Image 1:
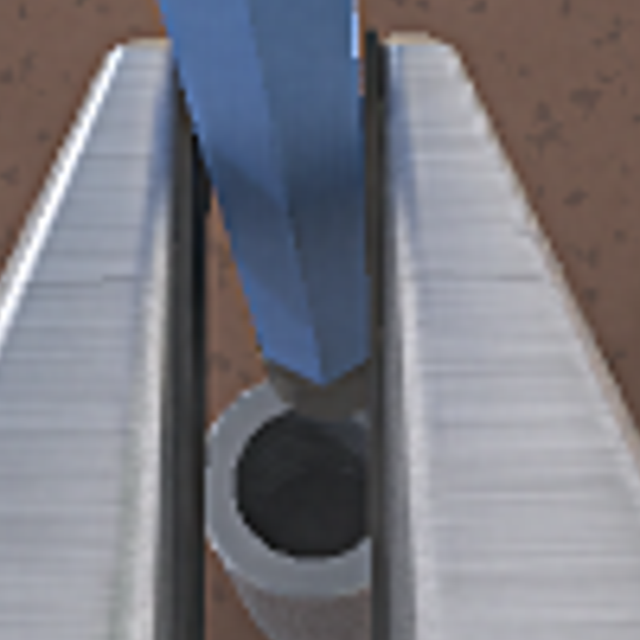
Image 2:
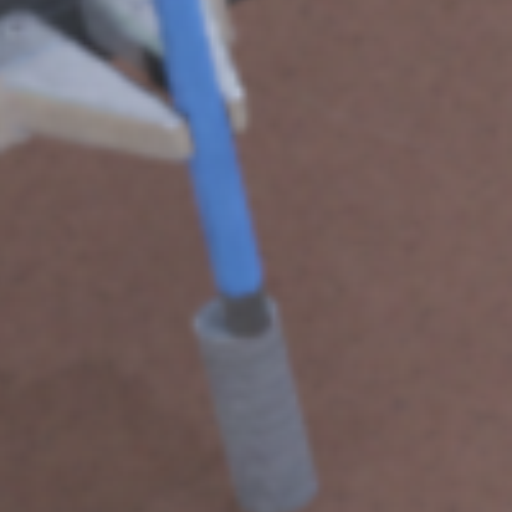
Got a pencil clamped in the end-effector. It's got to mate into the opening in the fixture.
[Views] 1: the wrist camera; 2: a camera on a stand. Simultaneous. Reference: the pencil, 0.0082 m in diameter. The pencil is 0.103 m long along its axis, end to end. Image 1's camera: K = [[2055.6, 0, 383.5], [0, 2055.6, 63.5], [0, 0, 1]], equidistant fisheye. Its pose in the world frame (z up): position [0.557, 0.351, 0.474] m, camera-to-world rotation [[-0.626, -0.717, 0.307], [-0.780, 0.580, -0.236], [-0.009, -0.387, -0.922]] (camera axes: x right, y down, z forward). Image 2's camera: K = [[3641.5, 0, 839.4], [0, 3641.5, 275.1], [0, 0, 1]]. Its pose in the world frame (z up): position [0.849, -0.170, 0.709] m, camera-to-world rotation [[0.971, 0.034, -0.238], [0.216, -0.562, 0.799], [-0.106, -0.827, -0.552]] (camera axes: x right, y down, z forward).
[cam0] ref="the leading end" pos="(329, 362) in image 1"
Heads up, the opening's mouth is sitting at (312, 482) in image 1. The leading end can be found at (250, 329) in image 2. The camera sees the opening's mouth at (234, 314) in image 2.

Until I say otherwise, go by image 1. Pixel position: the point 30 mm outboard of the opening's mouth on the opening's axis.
(286, 369)
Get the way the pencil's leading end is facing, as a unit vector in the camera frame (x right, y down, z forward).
[0.02, 0.39, 0.92]
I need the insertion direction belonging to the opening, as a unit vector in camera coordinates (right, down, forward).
[0.01, 0.39, 0.92]
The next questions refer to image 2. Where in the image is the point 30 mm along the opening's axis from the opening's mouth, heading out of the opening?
(201, 178)
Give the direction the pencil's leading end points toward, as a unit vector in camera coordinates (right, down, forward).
[0.10, 0.83, 0.55]
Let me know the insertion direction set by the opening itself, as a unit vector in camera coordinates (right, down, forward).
[0.11, 0.83, 0.55]
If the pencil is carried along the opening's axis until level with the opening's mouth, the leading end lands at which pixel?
(251, 333)
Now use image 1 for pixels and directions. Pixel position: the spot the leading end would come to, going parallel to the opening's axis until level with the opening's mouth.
(329, 365)
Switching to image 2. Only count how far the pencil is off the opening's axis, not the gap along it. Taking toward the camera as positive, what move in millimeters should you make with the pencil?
-8 mm
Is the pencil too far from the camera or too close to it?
Too close to the camera, by 8 mm.
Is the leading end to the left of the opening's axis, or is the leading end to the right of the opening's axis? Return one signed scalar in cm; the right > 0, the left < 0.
0.2
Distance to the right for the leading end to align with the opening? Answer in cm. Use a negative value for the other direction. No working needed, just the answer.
-0.2
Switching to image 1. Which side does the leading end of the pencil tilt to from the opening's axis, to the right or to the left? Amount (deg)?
right, 0.7 degrees
